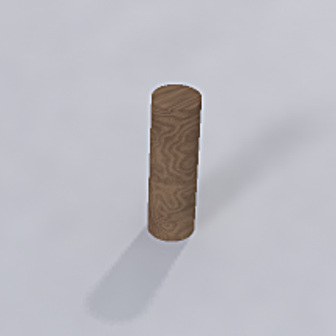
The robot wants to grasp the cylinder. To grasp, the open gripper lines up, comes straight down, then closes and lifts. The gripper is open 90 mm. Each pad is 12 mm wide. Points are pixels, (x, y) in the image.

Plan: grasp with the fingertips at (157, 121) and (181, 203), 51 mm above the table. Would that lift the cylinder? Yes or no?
Yes
